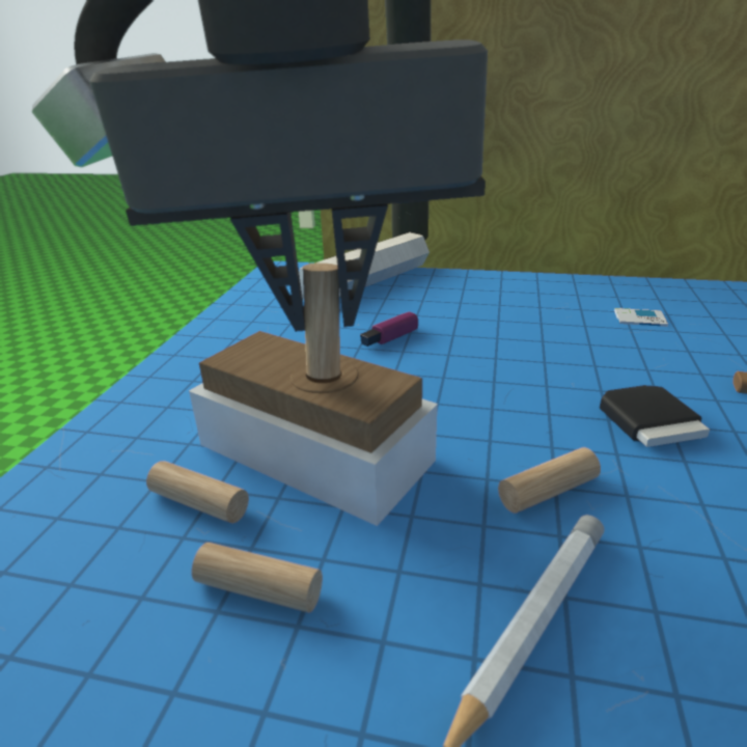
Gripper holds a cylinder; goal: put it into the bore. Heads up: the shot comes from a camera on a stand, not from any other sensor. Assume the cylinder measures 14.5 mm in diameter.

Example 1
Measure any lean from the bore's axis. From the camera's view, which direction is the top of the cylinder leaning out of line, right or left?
Right

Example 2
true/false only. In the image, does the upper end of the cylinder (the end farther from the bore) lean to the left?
false

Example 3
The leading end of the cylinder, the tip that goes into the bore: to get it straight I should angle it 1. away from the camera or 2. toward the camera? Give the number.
1

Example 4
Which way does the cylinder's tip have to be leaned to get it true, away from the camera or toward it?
Away

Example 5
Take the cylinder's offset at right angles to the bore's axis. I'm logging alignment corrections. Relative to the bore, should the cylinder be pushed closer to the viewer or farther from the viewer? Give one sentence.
It should be pushed farther from the viewer.

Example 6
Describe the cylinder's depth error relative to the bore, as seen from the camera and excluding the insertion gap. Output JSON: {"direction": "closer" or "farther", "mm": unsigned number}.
{"direction": "closer", "mm": 7.9}

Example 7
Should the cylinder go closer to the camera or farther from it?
Farther
